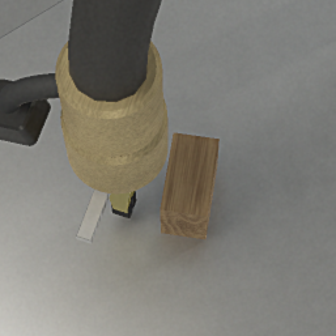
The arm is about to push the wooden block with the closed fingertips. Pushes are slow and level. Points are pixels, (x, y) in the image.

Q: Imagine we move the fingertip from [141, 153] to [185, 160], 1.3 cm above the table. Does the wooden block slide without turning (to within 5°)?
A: No
